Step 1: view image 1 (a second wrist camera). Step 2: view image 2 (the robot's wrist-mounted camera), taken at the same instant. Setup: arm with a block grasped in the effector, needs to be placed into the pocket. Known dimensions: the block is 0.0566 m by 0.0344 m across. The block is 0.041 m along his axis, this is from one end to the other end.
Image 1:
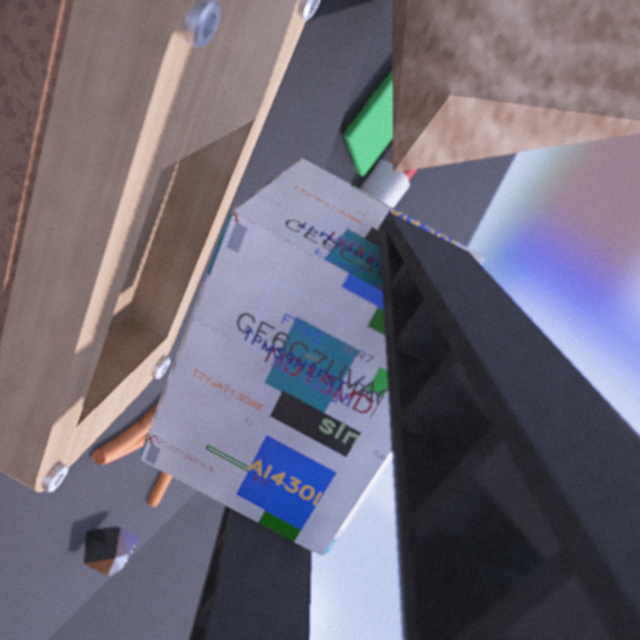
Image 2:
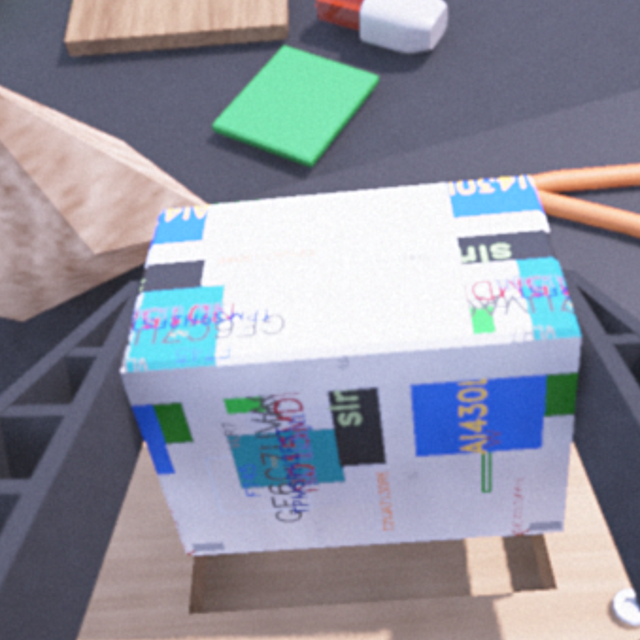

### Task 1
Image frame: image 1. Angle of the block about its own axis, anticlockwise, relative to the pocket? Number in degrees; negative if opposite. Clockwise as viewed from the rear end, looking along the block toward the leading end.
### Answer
-2.0
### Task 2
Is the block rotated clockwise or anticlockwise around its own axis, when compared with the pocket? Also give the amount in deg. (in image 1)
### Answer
clockwise, 2.0°
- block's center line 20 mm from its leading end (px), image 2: [358, 371]
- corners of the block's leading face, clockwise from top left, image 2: [214, 395], [521, 372], [557, 531], [193, 553]
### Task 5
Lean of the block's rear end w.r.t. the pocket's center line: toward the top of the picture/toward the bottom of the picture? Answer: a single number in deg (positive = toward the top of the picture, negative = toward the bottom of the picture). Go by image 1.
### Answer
2.2
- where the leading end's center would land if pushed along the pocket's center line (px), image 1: [166, 276]
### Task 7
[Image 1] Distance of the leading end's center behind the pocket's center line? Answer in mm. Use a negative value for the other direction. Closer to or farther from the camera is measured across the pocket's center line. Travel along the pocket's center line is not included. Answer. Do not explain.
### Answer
2
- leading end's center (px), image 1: [218, 307]
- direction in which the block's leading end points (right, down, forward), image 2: [0.12, 0.76, 0.63]
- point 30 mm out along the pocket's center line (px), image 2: [355, 386]
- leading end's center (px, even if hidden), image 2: [369, 456]
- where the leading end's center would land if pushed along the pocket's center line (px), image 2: [372, 499]
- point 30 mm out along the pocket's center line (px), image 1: [300, 354]
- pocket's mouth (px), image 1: [164, 274]
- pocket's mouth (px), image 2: [365, 506]
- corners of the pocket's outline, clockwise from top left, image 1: [161, 170], [255, 118], [167, 338], [75, 428]
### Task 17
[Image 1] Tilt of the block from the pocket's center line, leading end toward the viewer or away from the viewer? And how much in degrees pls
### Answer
away, 1.0°
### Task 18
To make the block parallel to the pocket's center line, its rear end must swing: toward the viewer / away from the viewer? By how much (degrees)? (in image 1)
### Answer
away, 1.0°
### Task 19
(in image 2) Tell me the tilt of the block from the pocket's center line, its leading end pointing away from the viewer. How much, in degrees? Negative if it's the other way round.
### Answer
-0.4
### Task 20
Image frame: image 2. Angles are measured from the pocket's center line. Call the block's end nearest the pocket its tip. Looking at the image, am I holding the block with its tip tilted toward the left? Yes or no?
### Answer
No
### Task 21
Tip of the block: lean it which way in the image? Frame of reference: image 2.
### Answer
Left
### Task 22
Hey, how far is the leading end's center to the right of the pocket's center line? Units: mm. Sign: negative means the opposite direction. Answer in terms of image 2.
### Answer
1
